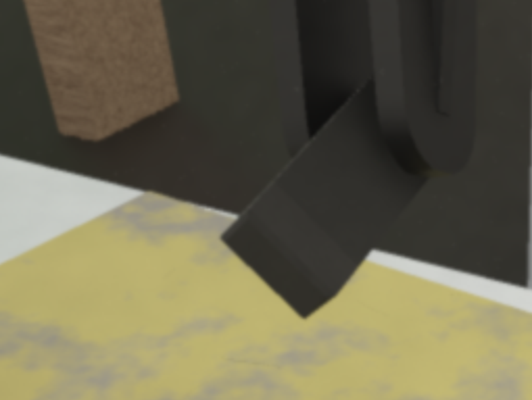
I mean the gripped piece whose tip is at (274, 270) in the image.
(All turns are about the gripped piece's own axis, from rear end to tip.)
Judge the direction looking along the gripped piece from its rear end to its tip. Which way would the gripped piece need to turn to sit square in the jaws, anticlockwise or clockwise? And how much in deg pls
24° anticlockwise
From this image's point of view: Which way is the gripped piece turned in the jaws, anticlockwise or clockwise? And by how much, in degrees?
24° anticlockwise
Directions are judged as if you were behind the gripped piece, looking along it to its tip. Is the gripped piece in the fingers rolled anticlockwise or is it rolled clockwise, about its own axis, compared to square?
clockwise
